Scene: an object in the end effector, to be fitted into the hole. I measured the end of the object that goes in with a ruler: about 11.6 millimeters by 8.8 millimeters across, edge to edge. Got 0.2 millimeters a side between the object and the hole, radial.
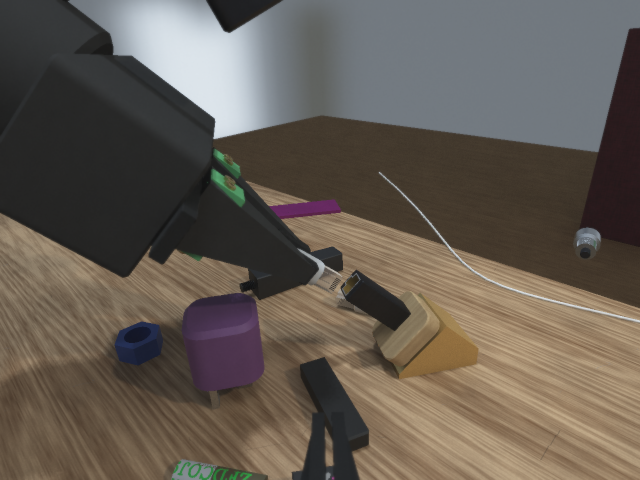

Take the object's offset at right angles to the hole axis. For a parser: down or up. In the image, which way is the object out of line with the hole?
down
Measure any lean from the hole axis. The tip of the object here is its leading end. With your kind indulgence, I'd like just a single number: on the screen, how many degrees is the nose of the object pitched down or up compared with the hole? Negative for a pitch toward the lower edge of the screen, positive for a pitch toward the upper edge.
+4°
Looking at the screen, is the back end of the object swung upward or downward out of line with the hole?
downward
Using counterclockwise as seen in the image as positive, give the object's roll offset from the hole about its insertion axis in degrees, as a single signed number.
10
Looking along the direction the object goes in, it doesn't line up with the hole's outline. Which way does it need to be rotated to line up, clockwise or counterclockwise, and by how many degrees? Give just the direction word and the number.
clockwise 10
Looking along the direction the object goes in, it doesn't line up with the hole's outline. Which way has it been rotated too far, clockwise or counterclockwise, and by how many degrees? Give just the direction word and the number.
counterclockwise 10
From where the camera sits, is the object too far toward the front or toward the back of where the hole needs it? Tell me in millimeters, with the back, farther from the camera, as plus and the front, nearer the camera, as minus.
+4 mm
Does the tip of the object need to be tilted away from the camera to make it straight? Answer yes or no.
no
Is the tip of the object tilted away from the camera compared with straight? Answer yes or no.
yes
